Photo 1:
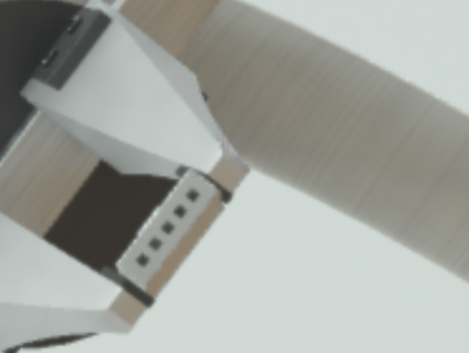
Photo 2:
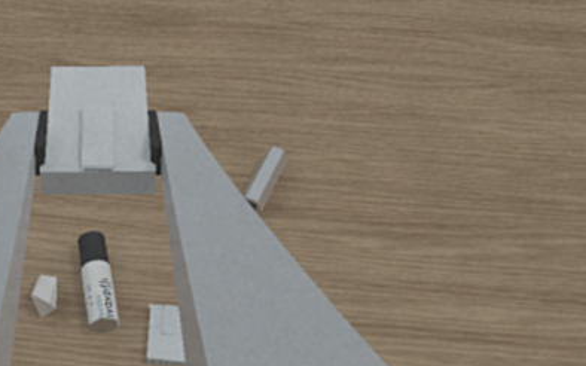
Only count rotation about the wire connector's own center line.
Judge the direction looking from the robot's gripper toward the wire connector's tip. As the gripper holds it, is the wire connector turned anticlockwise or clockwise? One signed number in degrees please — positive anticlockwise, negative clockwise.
0.7

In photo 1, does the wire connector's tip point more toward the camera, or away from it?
Toward

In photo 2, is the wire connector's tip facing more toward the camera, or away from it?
Away
